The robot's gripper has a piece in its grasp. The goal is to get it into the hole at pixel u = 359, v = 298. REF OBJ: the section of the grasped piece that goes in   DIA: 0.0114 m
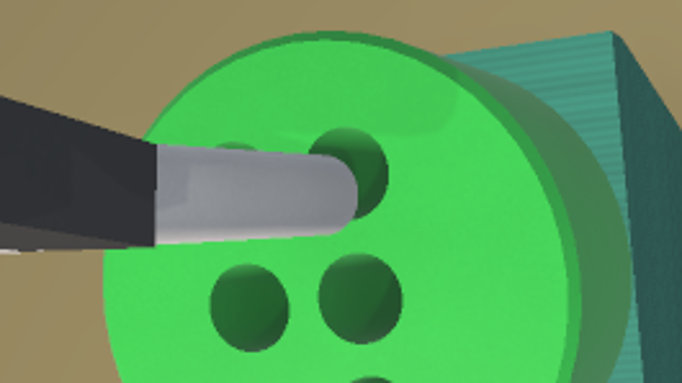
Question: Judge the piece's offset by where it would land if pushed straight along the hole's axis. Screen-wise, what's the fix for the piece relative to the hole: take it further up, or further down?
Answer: Take it further down on the screen.
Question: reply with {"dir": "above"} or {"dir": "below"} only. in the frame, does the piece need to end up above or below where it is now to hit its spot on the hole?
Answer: {"dir": "below"}
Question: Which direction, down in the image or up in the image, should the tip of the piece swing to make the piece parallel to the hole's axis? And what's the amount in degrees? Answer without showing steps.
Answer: up, 1 deg
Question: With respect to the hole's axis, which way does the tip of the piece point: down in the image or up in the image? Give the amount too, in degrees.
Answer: down, 1 deg
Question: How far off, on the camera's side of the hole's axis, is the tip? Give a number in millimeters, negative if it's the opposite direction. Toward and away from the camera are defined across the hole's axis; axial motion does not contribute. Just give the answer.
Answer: -0.3
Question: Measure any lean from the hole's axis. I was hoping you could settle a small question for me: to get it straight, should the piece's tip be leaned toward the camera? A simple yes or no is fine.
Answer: No
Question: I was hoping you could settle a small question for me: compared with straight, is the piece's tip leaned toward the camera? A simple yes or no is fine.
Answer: Yes
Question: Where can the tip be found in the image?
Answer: (327, 195)
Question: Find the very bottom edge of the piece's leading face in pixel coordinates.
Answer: (331, 230)
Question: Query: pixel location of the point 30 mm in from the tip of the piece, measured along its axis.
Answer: (193, 194)
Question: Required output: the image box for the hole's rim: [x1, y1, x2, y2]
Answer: [317, 252, 402, 344]
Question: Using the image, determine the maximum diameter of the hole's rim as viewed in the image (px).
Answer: 92 px
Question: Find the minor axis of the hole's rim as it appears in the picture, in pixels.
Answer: 84 px
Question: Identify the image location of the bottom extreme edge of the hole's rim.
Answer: (365, 344)
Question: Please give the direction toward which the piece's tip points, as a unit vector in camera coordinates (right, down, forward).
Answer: [0.36, -0.11, 0.93]
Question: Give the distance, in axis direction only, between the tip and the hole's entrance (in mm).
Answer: 6.5 mm
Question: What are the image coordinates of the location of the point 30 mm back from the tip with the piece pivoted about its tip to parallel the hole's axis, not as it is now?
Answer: (215, 195)
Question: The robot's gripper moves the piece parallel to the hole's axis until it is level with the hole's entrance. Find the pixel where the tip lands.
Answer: (346, 195)
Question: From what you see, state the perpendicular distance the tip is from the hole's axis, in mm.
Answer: 15.6 mm
